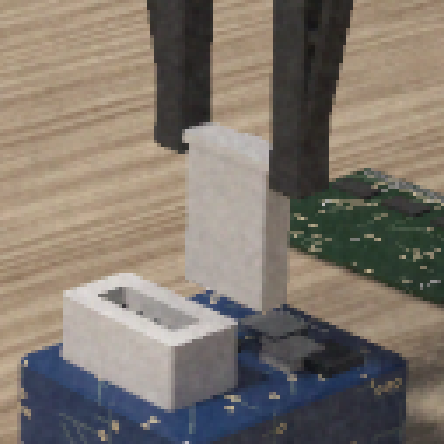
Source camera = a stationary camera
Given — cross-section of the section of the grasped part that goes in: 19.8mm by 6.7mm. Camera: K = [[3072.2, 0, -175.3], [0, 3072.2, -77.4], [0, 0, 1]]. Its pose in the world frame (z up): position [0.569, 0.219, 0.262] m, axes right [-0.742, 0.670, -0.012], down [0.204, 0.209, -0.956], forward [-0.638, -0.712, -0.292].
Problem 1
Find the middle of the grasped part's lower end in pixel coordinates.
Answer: (235, 291)

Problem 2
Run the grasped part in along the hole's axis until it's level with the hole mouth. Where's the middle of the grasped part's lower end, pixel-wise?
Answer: (235, 302)

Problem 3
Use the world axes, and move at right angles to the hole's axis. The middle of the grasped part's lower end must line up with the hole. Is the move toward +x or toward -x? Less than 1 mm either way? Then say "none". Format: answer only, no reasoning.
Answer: +x

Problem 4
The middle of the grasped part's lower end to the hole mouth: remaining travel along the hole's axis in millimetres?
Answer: 2 mm

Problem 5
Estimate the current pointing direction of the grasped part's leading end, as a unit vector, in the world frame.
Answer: [0.00, 0.00, -1.00]

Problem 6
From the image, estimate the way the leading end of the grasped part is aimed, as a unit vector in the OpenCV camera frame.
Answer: [0.01, 0.96, 0.29]

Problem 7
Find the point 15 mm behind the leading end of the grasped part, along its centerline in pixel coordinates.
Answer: (237, 214)

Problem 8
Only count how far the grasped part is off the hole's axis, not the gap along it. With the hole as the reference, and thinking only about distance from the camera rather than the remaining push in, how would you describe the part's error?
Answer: Further from the camera than the target

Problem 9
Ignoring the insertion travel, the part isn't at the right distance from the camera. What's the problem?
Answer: It's too far from the camera.

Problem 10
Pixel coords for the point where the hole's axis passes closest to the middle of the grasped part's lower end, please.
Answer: (149, 297)

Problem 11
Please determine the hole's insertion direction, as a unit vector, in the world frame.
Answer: [0.00, 0.00, -1.00]

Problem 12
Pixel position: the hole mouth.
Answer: (148, 307)

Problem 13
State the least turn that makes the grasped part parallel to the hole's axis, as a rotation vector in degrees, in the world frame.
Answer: [0, 0, 0]

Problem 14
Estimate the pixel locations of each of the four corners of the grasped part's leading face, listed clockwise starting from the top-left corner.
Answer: (183, 279), (209, 270), (288, 304), (261, 314)

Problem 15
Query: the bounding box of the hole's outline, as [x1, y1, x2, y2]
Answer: [95, 285, 202, 331]

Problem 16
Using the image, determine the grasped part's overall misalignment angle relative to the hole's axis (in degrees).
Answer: 0
